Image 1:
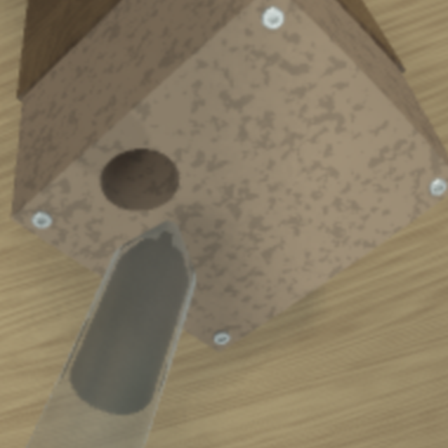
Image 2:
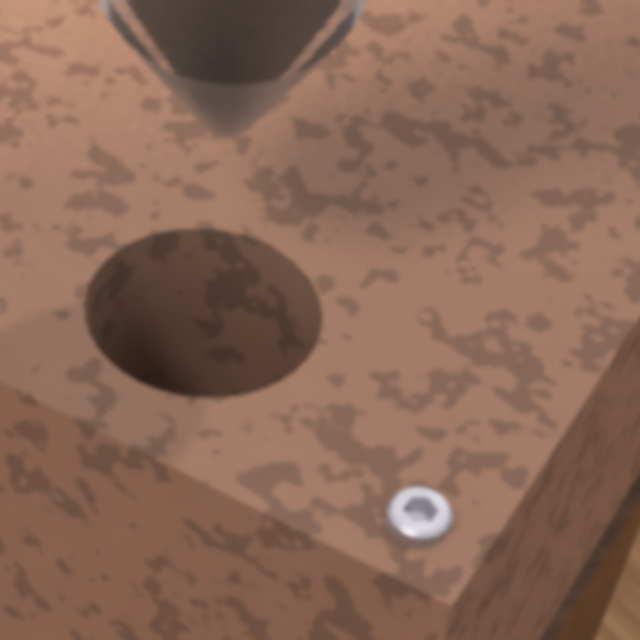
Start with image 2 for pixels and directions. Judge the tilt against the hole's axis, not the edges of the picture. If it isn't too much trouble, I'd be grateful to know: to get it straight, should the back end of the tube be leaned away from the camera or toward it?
Away
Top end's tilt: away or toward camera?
toward
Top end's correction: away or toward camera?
away
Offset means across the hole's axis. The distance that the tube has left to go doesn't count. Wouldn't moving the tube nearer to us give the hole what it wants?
Yes
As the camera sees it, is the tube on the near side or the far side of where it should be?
the far side
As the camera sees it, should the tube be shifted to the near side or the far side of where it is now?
the near side
